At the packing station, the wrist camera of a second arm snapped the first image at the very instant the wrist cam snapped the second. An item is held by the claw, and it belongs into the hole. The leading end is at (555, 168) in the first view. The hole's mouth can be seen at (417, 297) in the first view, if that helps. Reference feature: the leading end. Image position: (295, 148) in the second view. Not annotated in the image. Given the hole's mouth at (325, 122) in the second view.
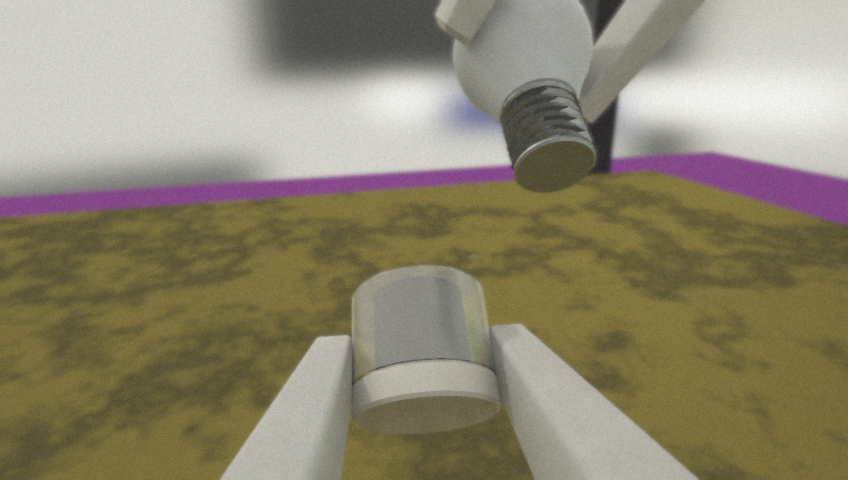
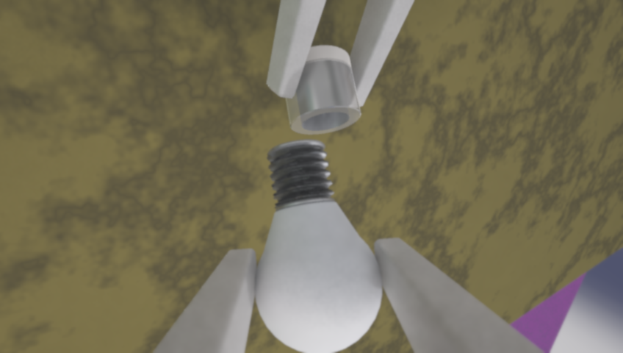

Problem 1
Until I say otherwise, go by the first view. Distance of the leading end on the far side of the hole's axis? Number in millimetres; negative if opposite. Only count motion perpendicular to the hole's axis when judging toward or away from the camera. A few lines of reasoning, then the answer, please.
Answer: The first view: leading end at (555, 168), hole at (417, 297)
The second view: leading end at (295, 148), hole at (325, 122)
Let g be the gap along the axis, d the offset away from the first view's camera, and s the offset to the right in the first view
s ≈ 31.8 mm
In the first view it looks 23.3 mm out along the axis: 0.89 g - 0.44 d + 0.08 s = 23.3
In the second view it looks -9.6 mm across the axis (right is positive): -0.81 d - 0.59 s = -9.6
Solving: g = 17.7 mm, d = -11.3 mm
Final answer: -11.3
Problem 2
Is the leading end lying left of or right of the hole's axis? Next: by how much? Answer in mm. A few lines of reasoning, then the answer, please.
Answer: Leading end at (555, 168), hole at (417, 297)
Gap along the axis ≈ 17.8 mm
Pushed straight in, it lands at (577, 242)
Its miss has a component of 165.7 px right
Scale that way ≈ 5.21 px/mm
Offset = 165.7 / 5.21 = 31.8 mm
Final answer: Right, 31.8 mm
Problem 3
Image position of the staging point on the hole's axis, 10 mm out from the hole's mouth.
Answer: (414, 256)
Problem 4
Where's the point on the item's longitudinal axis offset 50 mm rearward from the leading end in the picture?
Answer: (511, 20)
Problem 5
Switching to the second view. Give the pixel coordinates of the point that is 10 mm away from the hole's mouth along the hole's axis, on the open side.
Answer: (330, 147)
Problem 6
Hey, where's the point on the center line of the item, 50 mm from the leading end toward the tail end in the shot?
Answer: (326, 337)
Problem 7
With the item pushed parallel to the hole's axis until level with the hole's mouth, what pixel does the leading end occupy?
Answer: (286, 90)
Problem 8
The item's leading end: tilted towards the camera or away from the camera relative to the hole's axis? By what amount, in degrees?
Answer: 0 deg
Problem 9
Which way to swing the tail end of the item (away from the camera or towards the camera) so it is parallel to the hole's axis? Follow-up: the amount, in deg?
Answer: 0 deg
